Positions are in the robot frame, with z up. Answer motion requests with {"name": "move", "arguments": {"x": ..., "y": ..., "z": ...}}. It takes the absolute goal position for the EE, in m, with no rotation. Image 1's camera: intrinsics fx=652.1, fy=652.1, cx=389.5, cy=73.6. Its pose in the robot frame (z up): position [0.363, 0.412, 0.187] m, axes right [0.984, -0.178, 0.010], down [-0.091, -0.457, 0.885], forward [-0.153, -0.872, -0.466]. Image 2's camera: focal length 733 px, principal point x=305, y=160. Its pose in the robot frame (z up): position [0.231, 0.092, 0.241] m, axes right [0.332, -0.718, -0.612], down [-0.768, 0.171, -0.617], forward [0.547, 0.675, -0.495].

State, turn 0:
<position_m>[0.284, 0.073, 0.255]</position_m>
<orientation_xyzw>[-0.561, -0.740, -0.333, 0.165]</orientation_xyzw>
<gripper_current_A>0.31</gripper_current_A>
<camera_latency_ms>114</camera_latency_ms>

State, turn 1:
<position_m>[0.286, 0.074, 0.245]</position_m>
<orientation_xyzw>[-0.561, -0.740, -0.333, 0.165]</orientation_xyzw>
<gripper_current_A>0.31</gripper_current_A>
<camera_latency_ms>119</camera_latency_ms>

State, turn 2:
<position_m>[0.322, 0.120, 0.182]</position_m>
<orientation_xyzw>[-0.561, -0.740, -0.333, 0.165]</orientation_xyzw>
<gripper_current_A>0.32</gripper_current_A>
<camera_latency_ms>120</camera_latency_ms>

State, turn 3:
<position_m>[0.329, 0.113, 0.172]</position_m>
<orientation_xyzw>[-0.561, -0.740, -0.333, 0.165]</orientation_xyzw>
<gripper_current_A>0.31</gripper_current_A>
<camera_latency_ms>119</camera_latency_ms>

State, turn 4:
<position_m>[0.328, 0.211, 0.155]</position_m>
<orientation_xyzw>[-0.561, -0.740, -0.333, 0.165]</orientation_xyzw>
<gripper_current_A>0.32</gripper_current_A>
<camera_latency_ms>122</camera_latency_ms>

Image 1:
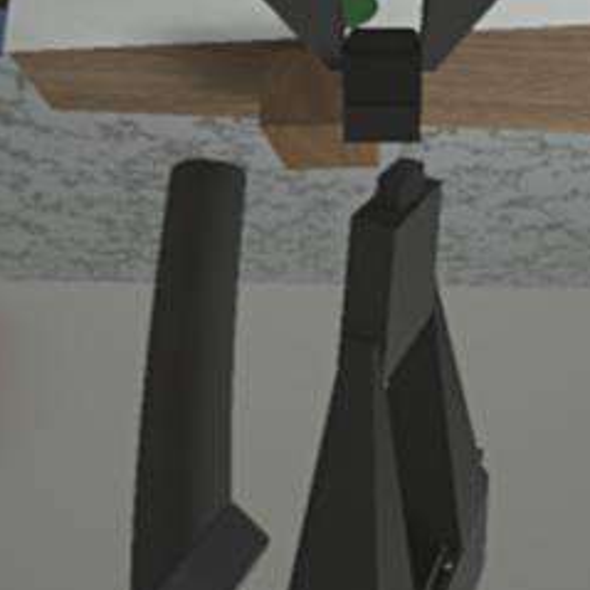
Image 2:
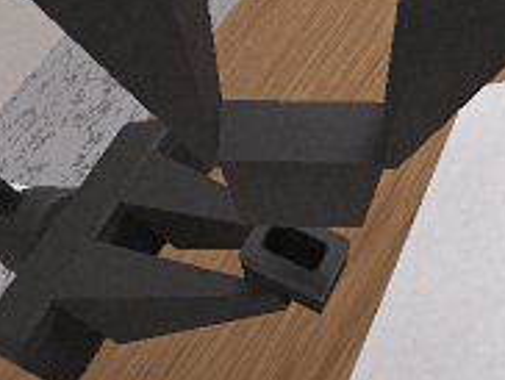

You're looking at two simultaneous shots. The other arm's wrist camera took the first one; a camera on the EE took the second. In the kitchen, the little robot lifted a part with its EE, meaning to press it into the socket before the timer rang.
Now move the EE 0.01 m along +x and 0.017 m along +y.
{"name": "move", "arguments": {"x": 0.338, "y": 0.228, "z": 0.155}}
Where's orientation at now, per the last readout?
[-0.561, -0.740, -0.333, 0.165]
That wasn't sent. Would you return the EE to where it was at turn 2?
{"name": "move", "arguments": {"x": 0.322, "y": 0.120, "z": 0.182}}
